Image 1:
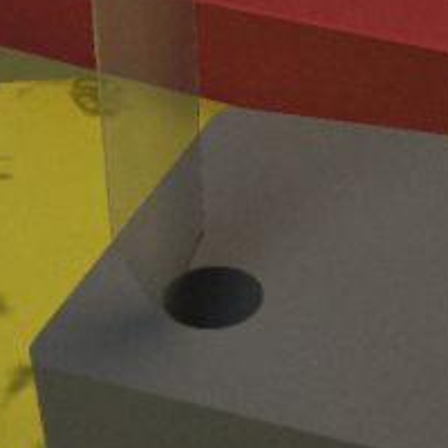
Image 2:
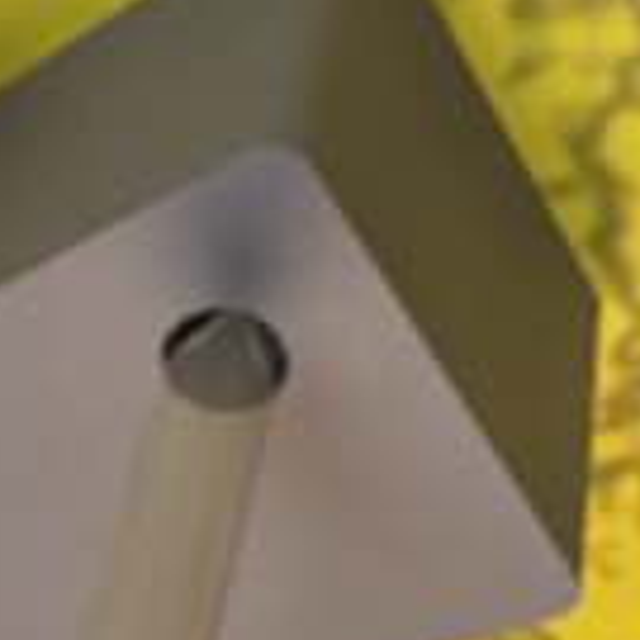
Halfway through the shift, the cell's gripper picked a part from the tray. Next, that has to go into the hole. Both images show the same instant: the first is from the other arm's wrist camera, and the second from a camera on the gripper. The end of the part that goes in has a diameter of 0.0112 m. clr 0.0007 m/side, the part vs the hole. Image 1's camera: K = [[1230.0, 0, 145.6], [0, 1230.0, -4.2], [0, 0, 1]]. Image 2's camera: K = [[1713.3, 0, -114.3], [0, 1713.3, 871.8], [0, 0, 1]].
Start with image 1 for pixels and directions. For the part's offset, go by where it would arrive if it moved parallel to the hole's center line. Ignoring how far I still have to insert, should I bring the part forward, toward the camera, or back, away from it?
I should bring it back.
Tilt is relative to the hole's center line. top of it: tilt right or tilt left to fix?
left
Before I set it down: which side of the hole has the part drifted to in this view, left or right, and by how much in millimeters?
Left, 6 millimeters
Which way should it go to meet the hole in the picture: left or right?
Right
